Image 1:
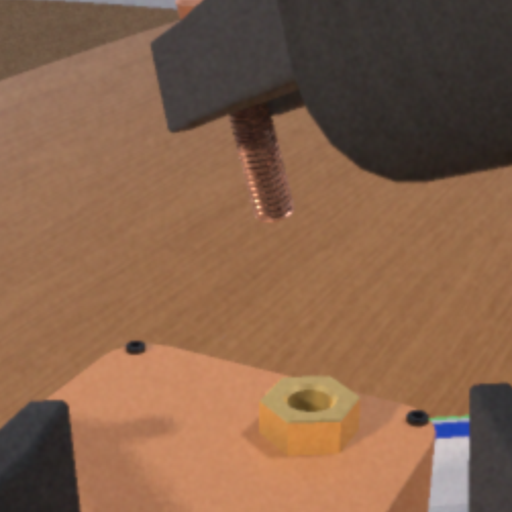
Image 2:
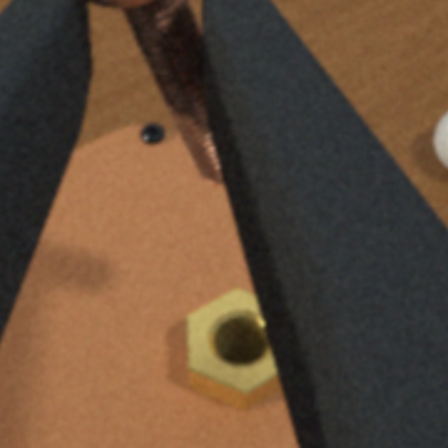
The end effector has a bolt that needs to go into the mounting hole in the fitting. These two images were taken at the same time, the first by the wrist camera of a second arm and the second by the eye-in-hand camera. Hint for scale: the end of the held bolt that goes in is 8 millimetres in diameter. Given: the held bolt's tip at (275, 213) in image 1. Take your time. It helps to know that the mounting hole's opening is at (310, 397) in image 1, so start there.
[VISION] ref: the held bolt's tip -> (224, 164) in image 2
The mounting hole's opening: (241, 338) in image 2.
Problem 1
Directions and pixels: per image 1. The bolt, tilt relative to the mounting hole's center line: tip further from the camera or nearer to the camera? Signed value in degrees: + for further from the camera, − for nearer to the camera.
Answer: 6

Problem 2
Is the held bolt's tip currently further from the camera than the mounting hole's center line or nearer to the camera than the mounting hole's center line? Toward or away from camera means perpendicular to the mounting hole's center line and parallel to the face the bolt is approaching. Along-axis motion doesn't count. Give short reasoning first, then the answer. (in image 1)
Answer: Image 1: tip at (275, 213), mounting hole at (310, 397)
Image 2: tip at (224, 164), mounting hole at (241, 338)
Let g be the gap along the axis, d the offset away from image 1's camera, and s the offset to the right in image 1
s ≈ -7.2 mm
In image 1 it looks 34.8 mm out along the axis: 0.86 g + 0.51 d + 0.01 s = 34.8
In image 2 it looks 24.5 mm out along the axis: 0.44 g + 0.78 d - 0.44 s = 24.5
Solving: g = 36.6 mm, d = 6.7 mm
So: Further

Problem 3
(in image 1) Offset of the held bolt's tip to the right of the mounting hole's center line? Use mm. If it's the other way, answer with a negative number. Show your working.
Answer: Tip at (275, 213), mounting hole at (310, 397)
Gap along the axis ≈ 36.5 mm
Pushed straight in, it lands at (274, 379)
Its miss has a component of 35.7 px to the left
Scale that way ≈ 4.95 px/mm
Offset = 35.7 / 4.95 = 7.2 mm
So: -7.2

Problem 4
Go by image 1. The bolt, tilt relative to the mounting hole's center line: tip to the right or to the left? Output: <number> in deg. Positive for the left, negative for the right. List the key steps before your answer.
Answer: Tip at (275, 213)
20 mm back along its center line: (250, 118)
If it were straight, that would be at (275, 111)
The difference has a component of 24.9 px to the left
At about 5.47 px/mm, that's 24.9 / 5.47 = 4.6 mm
Its upper end leans asin(4.6 / 20) = 13° that way, so its tip points to the right
So: -13
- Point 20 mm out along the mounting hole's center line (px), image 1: (311, 307)
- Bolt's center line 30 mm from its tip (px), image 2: (161, 17)
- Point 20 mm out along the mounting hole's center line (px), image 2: (243, 280)
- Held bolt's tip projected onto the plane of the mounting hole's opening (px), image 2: (225, 288)

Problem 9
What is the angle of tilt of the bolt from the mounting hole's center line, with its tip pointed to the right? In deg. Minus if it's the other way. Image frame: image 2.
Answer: 15

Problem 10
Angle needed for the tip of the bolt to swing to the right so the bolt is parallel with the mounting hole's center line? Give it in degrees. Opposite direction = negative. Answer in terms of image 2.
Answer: -15
